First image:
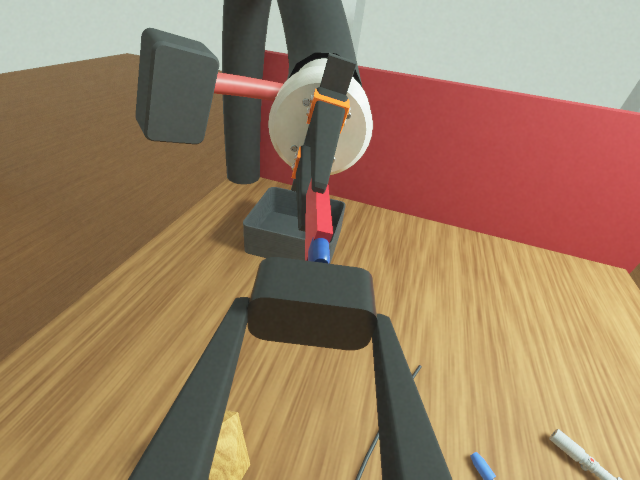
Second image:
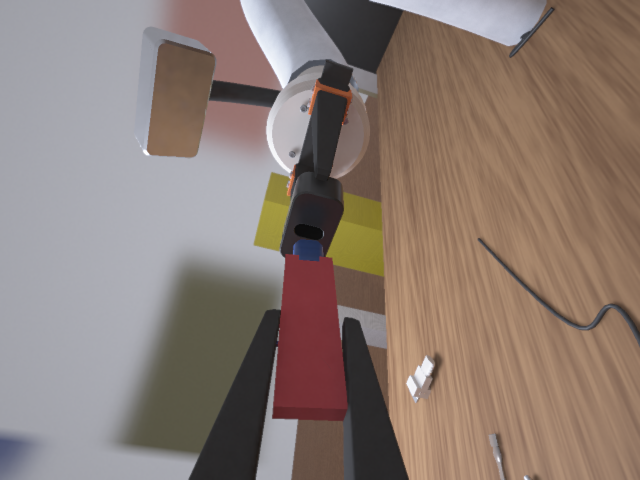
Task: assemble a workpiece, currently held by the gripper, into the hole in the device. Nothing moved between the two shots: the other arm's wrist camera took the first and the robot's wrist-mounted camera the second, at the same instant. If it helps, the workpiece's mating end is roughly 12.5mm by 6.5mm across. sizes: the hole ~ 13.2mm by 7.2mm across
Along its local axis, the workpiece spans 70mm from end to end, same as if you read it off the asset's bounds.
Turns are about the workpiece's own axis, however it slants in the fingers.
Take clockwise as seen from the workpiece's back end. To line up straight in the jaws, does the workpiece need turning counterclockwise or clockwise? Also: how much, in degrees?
0°
